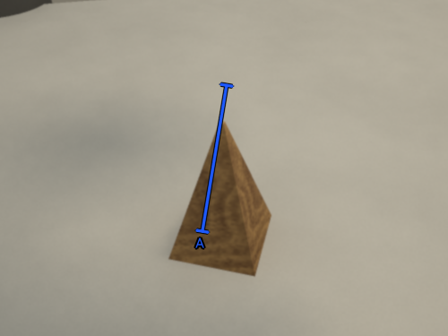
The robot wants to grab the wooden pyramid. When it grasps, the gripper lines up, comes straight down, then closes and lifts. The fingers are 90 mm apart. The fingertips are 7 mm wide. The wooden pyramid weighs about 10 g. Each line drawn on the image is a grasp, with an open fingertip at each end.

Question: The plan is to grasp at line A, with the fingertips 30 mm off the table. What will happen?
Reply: It's held firmly, and lifts cleanly.
